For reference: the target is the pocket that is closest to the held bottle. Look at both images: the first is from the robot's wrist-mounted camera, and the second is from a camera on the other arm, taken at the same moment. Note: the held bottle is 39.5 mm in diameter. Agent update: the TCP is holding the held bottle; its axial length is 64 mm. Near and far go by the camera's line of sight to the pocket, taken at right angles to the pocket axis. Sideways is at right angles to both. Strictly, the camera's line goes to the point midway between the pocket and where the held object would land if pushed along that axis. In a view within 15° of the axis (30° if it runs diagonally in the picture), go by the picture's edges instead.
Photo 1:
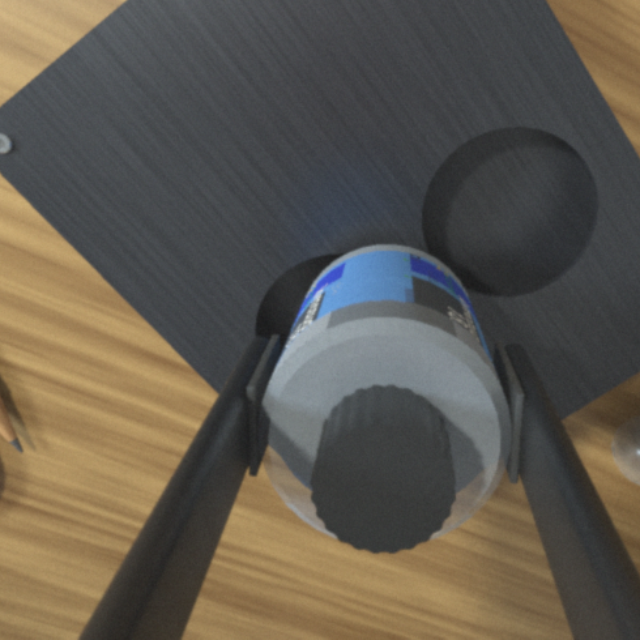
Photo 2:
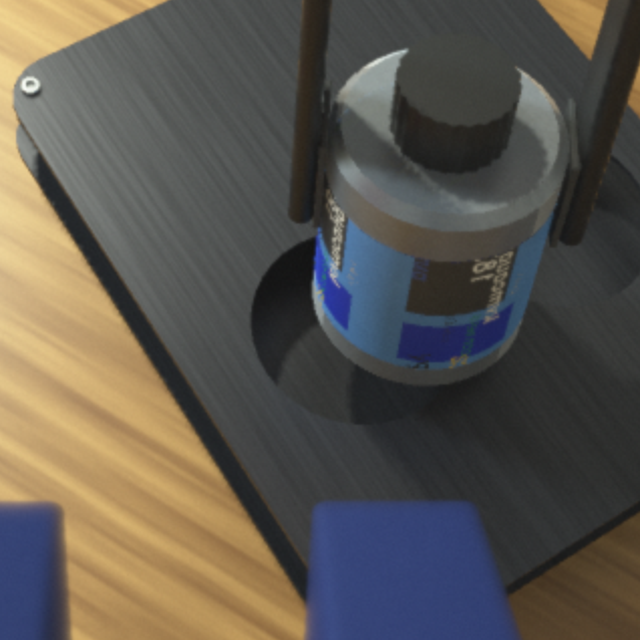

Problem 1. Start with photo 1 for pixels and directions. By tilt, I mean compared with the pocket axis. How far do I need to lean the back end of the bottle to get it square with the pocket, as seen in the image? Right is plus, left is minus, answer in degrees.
4°
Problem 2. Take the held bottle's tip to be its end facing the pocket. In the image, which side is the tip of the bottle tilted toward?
Right
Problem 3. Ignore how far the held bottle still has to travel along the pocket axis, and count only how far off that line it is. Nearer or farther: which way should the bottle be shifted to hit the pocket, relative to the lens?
Farther
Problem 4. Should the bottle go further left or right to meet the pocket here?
left
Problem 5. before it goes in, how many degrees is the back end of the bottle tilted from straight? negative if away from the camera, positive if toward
+7°
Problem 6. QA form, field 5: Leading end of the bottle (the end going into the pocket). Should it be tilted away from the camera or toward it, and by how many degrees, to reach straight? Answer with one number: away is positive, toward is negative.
-7°
